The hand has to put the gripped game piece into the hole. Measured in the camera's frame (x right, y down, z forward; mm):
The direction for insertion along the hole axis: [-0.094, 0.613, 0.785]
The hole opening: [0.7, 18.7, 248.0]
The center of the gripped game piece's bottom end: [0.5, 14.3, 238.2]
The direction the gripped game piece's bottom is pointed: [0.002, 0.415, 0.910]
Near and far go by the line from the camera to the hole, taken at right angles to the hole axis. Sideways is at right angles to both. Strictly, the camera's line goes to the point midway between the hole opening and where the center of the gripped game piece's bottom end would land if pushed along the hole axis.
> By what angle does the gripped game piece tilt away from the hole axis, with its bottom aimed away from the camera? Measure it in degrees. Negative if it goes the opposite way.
14.1
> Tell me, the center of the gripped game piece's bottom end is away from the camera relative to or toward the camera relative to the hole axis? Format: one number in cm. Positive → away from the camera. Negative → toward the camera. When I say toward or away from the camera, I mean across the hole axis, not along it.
-0.3
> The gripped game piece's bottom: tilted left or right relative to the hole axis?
right
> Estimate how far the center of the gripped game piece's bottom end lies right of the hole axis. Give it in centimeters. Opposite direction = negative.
-0.1
